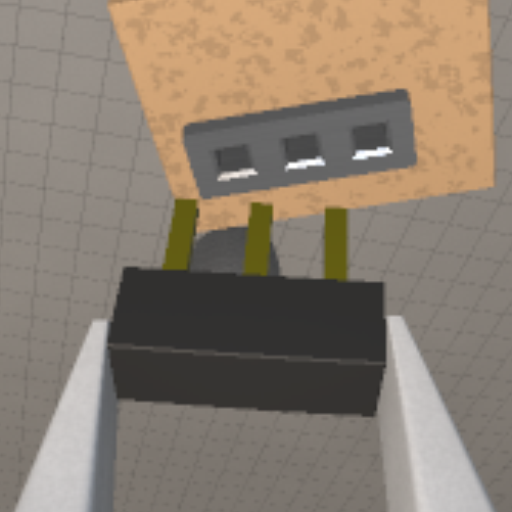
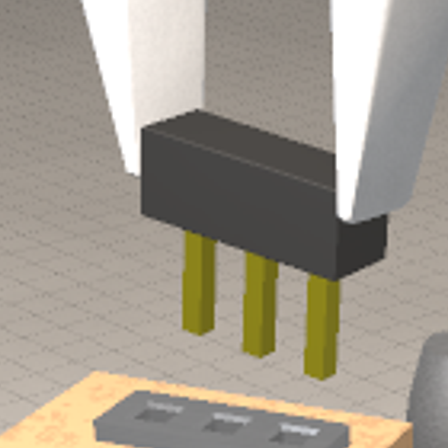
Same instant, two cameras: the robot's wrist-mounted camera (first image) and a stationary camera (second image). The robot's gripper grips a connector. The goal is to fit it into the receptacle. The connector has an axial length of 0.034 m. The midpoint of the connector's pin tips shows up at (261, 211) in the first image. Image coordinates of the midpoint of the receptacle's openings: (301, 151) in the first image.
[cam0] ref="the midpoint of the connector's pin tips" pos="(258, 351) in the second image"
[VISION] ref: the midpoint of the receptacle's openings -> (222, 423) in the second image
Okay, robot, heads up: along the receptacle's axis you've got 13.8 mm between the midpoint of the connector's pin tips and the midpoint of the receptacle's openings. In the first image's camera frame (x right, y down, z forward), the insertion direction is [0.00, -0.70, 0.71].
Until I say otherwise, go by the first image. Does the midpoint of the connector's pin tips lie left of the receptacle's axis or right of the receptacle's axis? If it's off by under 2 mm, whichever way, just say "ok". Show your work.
Leading end at (261, 211), receptacle at (301, 151)
Gap along the axis ≈ 13.8 mm
Pushed straight in, it lands at (259, 155)
Its miss has a component of 42.5 px left
Scale that way ≈ 5.83 px/mm
Offset = 42.5 / 5.83 = 7.3 mm
=> left
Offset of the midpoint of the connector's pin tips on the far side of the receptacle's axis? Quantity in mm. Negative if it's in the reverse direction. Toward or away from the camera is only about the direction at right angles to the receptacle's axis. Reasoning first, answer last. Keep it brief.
The first image: leading end at (261, 211), receptacle at (301, 151)
The second image: leading end at (258, 351), receptacle at (222, 423)
Let g be the gap along the axis, d the offset away from the first image's camera, and s the offset to the right in the first image
s ≈ -7.3 mm
In the first image it looks 9.0 mm out along the axis: 0.65 g + 0.76 d + 0.03 s = 9.0
In the second image it looks 11.1 mm out along the axis: 0.92 g + 0.32 d + 0.23 s = 11.1
Solving: g = 13.8 mm, d = 0.4 mm
=> 0.4
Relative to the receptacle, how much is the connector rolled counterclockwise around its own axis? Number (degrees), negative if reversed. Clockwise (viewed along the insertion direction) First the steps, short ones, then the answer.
Across its leading end, its midline runs from (176, 206) to (347, 216)
Matched to the receptacle, that would run from (178, 218) to (346, 203)
So it's rolled about 12° clockwise
=> -12
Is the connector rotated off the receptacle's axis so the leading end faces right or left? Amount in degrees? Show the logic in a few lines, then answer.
Leading end at (261, 211)
30 mm back along its center line: (247, 361)
If it were straight, that would be at (266, 361)
The difference has a component of 19.3 px left
At about 7.22 px/mm, that's 19.3 / 7.22 = 2.7 mm
Its tail end leans asin(2.7 / 30) = 5° that way, so its leading end points right
=> right, 5 deg
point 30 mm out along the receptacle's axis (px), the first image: (313, 282)
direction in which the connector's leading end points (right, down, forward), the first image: [0.08, -0.70, 0.71]
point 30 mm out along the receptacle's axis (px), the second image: (213, 247)
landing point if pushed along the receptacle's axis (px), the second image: (261, 431)
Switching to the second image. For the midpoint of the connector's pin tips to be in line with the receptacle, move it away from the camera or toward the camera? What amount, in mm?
away, 3.9 mm
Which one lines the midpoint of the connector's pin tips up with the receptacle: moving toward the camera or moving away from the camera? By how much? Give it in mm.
away, 3.9 mm
